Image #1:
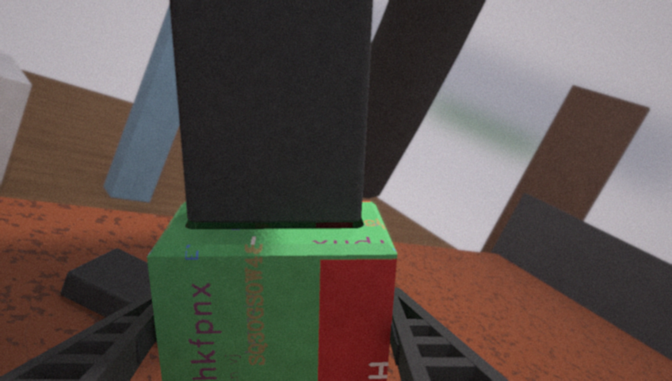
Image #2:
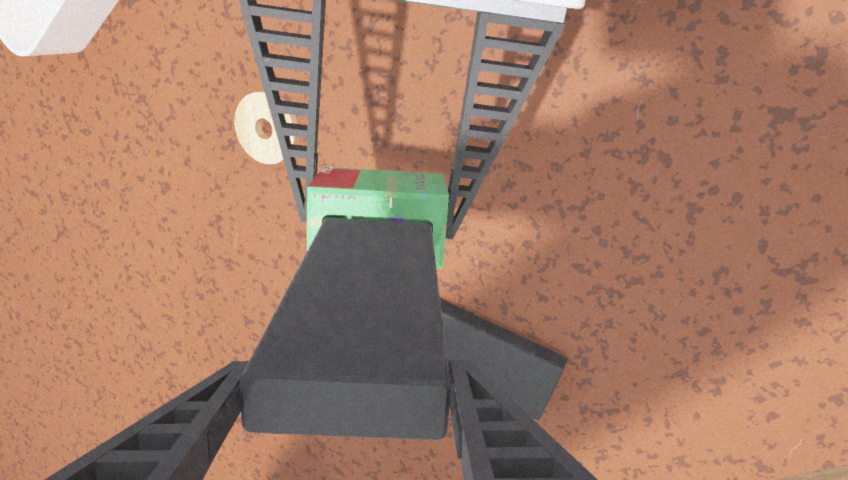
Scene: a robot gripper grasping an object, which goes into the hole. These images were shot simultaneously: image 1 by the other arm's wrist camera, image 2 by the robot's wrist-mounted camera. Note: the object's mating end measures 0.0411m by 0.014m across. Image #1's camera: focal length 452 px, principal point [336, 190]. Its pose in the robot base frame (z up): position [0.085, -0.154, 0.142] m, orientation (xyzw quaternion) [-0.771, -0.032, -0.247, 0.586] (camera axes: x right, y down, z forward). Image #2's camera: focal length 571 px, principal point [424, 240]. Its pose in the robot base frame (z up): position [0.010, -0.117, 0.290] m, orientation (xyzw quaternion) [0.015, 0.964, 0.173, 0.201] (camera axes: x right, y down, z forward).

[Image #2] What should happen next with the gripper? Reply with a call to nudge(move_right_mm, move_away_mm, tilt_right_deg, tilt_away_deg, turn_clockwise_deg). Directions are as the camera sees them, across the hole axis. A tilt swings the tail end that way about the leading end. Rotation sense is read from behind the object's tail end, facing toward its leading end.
nudge(0.0, 0.0, 0, 0, 0)

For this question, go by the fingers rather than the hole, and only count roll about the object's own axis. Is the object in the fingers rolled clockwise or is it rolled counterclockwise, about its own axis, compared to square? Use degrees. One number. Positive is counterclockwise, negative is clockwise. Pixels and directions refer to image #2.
-3
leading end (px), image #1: [276, 212]
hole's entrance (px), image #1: [277, 216]
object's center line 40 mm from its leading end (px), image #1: [274, 43]
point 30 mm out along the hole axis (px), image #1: [275, 94]
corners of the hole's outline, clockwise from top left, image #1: [196, 205], [357, 205], [365, 228], [182, 229]
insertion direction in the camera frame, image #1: [-0.03, 0.94, 0.33]
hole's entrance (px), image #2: [377, 236]
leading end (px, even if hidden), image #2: [377, 236]
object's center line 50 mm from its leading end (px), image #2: [367, 287]
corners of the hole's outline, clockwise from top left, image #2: [321, 213], [433, 220], [431, 257], [321, 252]
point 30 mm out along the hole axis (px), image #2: [372, 263]
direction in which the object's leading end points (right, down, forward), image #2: [-0.02, -0.31, 0.95]
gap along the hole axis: 1.0 mm
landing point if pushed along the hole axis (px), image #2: [377, 236]
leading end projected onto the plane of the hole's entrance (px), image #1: [276, 216]
